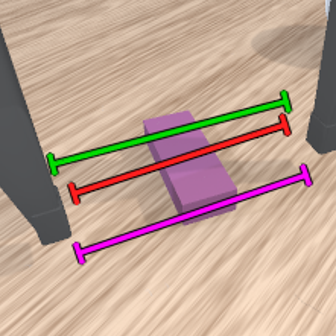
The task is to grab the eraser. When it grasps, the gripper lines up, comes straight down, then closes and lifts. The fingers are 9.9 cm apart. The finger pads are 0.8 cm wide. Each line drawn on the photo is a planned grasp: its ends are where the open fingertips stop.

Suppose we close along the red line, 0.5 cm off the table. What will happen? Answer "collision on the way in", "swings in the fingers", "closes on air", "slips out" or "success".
success
